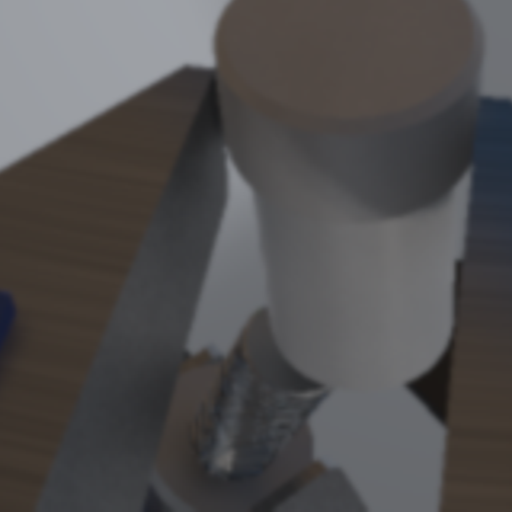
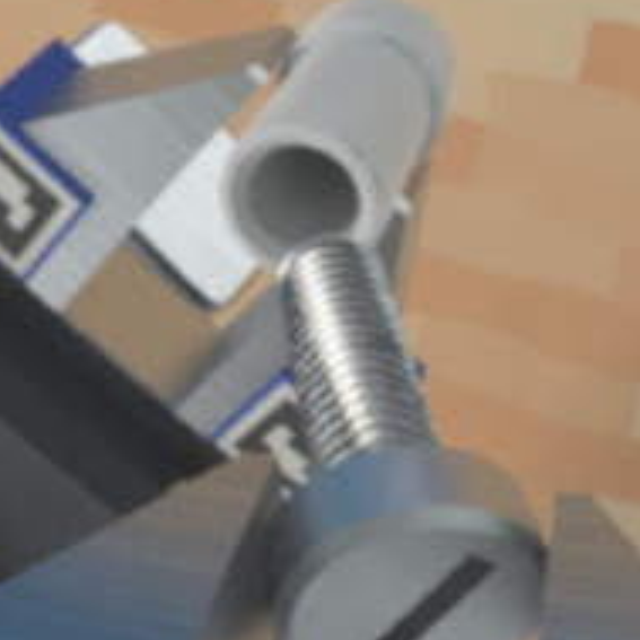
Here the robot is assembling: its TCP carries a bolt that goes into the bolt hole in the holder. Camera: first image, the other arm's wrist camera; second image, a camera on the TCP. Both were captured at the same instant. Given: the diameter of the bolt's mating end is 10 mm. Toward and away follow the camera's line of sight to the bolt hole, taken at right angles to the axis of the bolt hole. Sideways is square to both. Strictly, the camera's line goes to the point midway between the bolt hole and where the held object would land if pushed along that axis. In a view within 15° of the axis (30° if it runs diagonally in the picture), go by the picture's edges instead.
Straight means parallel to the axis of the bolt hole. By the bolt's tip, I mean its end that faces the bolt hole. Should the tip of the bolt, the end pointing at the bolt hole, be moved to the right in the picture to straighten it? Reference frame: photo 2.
Yes
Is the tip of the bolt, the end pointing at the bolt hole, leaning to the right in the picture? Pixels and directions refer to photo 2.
No
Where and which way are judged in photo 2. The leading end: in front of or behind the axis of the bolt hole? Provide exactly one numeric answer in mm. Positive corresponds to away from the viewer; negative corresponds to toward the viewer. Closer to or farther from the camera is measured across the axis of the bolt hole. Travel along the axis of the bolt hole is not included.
2.5
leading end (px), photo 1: (296, 346)
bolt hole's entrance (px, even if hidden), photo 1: (361, 319)
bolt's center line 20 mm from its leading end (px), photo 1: (253, 409)
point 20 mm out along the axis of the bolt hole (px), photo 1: (368, 430)
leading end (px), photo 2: (331, 278)
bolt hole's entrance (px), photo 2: (299, 205)
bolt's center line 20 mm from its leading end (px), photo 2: (367, 426)
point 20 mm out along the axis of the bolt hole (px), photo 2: (234, 321)
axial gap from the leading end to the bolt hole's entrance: 4.3 mm
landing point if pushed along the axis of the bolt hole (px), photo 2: (342, 254)
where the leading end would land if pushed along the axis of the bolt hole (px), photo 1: (292, 319)
